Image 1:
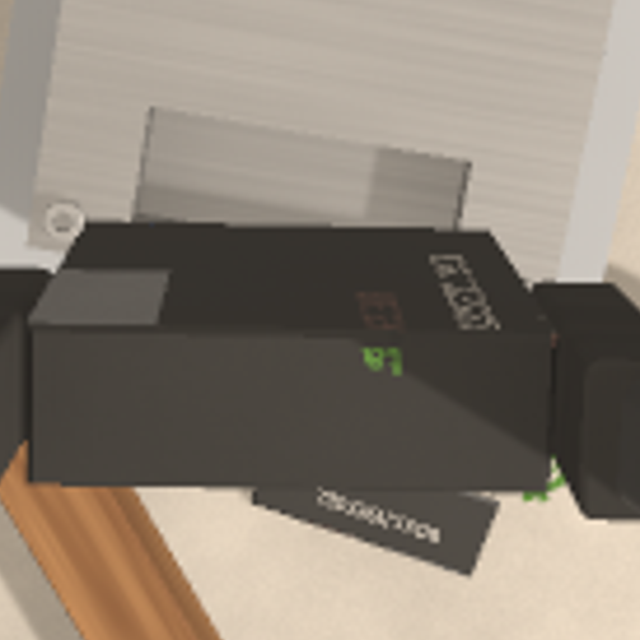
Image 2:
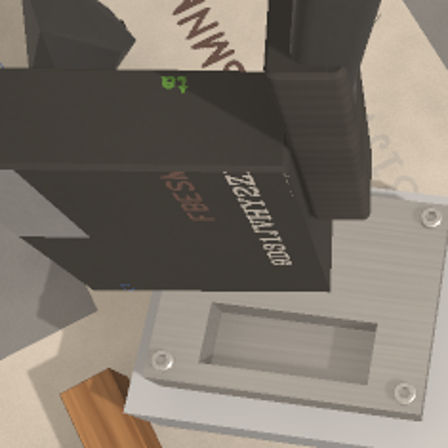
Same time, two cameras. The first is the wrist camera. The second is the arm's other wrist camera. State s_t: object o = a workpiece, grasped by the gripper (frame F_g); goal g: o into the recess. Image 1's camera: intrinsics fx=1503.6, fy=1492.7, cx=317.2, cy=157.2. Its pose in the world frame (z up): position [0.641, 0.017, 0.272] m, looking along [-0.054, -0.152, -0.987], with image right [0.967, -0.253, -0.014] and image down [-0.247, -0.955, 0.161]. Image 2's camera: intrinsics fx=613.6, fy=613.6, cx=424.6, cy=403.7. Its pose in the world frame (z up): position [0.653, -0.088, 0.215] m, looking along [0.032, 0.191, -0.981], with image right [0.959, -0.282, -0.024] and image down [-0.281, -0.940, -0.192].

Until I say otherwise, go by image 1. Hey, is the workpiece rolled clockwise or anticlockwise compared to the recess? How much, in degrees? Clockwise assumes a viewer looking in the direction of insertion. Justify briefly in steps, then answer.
Across its leading end, its midline runs from [91, 282] to [480, 290]
Matched to the recess, that would run from [93, 255] to [476, 316]
So it's rolled about 8° anticlockwise
Answer: 8° anticlockwise
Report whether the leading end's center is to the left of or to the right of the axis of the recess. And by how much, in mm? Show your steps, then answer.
Leading end at [286, 286], recess at [300, 193]
Gap along the axis ≈ 60.4 mm
Pushed straight in, it lands at [299, 192]
Its miss has a component of 0.7 px to the left
Scale that way ≈ 6.34 px/mm
Offset = 0.7 / 6.34 = 0.1 mm
Answer: 0.1 mm left
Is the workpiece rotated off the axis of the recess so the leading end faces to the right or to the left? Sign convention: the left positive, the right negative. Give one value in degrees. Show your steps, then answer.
Leading end at [286, 286]
30 mm back along its center line: [289, 363]
If it were straight, that would be at [276, 360]
The difference has a component of 13.8 px to the right
At about 10.16 px/mm, that's 13.8 / 10.16 = 1.4 mm
Its back end leans asin(1.4 / 30) = 3° that way, so its leading end points to the left
Answer: 3
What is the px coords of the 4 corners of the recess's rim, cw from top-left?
[149, 105], [472, 161], [449, 278], [130, 224]
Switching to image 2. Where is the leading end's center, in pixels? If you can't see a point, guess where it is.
[215, 257]
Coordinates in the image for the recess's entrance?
[288, 343]
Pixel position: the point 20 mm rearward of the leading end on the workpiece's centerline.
[179, 208]
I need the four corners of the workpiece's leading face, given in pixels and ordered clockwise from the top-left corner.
[105, 224], [329, 226], [327, 290], [98, 288]
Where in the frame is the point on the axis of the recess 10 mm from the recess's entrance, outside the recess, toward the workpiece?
[279, 332]
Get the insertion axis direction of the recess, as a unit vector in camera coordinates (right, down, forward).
[0.02, 0.19, 0.98]
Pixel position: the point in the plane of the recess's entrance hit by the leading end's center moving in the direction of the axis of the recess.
[287, 342]
